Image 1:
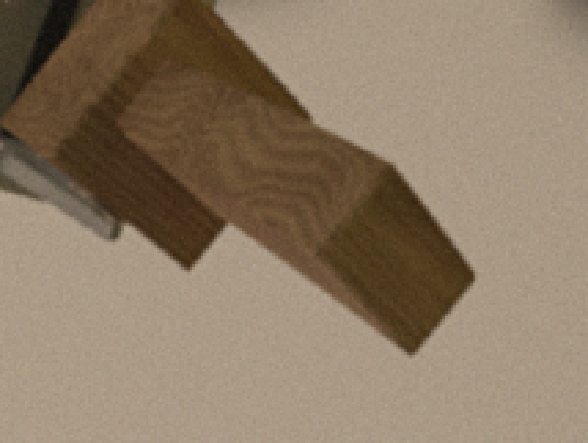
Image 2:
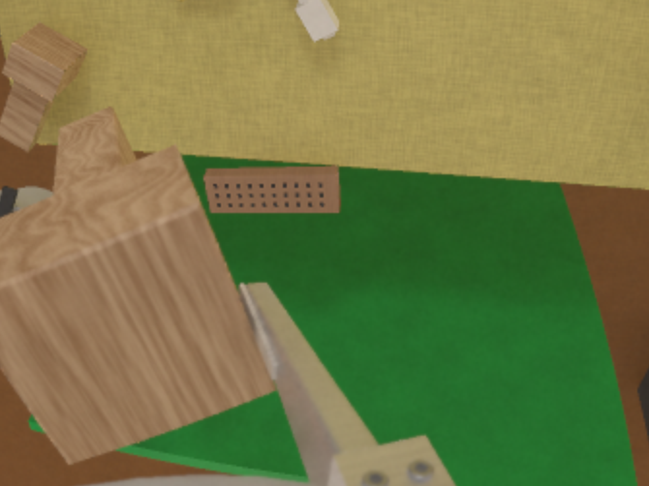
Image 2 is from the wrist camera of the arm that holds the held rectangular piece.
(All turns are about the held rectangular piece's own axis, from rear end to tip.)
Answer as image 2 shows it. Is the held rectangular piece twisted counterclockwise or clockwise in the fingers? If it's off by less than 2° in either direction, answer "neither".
counterclockwise

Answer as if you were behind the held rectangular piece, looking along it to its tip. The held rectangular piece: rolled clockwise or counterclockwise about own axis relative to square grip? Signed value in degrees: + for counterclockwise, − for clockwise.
19

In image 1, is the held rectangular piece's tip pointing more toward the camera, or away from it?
toward
